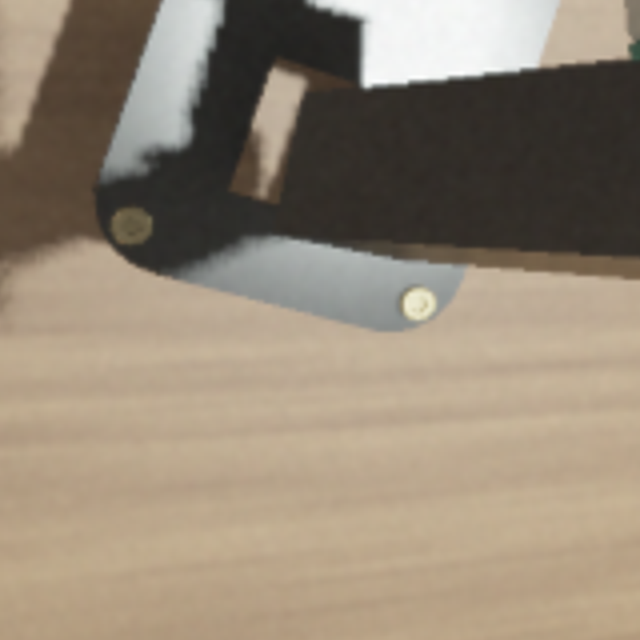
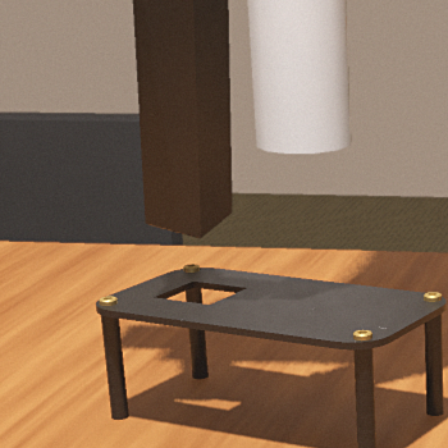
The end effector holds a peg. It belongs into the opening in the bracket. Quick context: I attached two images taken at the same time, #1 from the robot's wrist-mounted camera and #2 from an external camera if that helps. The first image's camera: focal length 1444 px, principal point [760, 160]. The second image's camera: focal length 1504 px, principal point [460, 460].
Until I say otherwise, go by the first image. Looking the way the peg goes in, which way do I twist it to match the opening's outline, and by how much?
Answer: Clockwise, 4°
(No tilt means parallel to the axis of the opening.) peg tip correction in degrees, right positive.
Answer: 14
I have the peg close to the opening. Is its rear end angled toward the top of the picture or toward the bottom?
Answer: Top
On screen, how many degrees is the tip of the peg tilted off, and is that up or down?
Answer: 6°, down
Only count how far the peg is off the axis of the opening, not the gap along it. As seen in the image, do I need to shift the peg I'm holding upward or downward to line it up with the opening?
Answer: upward
